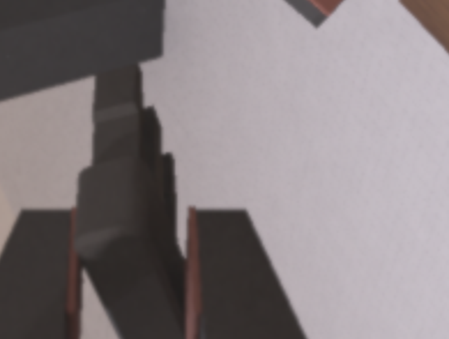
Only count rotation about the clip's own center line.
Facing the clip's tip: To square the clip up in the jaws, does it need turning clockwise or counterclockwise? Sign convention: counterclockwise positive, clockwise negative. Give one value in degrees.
17.3
